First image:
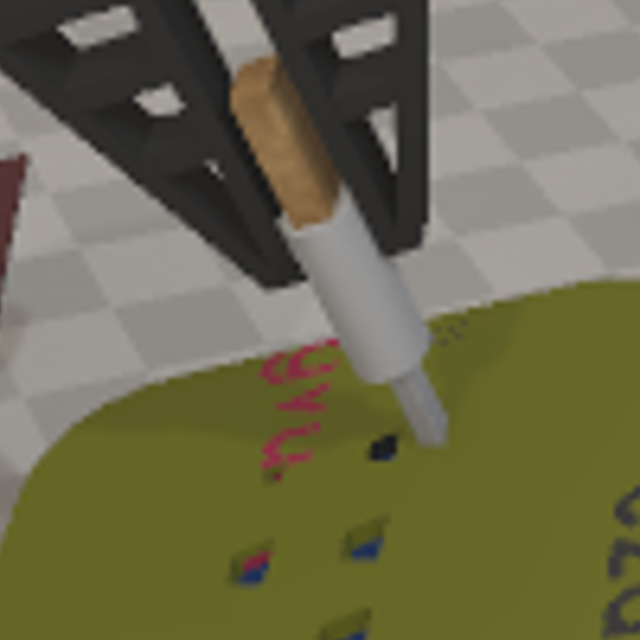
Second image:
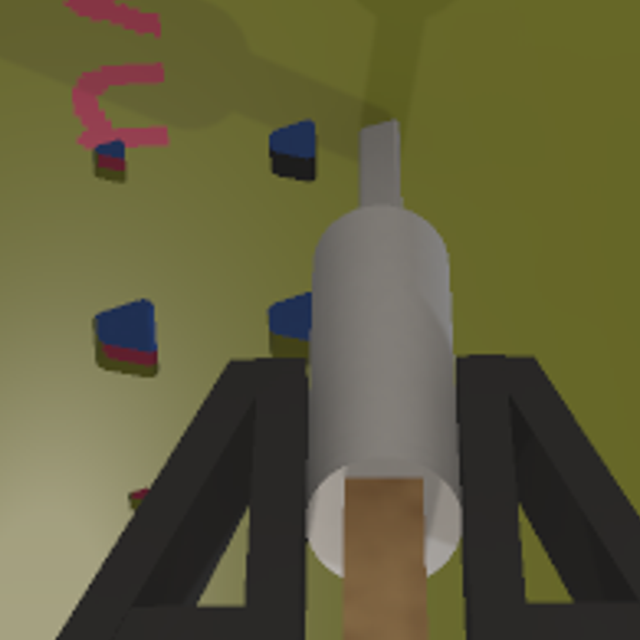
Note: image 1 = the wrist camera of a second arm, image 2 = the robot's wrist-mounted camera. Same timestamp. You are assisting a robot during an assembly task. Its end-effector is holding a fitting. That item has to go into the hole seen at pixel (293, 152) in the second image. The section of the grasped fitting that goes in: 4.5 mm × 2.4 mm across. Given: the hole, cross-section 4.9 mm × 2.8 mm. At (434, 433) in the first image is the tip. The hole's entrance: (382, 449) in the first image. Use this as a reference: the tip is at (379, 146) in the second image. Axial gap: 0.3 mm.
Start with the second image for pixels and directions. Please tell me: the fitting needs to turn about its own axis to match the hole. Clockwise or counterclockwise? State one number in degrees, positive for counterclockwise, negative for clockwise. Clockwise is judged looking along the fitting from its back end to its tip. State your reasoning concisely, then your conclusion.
Across its tip, its midline runs from (359, 147) to (399, 146)
Matched to the hole, that would run from (359, 147) to (399, 146)
So it's rolled about 0°
=> 0
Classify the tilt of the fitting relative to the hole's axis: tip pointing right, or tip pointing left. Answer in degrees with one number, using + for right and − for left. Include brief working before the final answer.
Tip at (379, 146)
30 mm back along its center line: (384, 581)
If it were straight, that would be at (423, 569)
The difference has a component of 39.6 px left
At about 21.01 px/mm, that's 39.6 / 21.01 = 1.9 mm
Its back end leans asin(1.9 / 30) = 4° that way, so its tip points right
=> 4
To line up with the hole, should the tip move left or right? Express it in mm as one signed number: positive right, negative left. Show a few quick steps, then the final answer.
Tip at (379, 146), hole at (293, 152)
Gap along the axis ≈ 0.3 mm
Pushed straight in, it lands at (379, 144)
Its miss has a component of 86.4 px right
Scale that way ≈ 16.39 px/mm
Offset = 86.4 / 16.39 = 5.3 mm
=> -5.3
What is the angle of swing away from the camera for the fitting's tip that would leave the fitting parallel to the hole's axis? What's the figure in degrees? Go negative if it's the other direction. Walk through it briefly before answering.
If it were straight, the fitting would be seen about 41° from end-on
It's seen about 42° from end-on
Its back end leans 42 - 41 = 1° away from the camera, so its tip points towards the camera
=> 1
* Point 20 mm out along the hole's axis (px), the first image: (309, 275)
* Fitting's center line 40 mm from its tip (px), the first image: (257, 83)
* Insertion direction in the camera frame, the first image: [0.29, 0.78, 0.55]
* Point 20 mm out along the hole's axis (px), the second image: (305, 410)
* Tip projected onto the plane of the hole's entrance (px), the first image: (435, 436)
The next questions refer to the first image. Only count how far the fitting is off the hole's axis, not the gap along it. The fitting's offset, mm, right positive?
5.1 mm
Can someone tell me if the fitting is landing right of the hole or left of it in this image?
It's landing right of it.
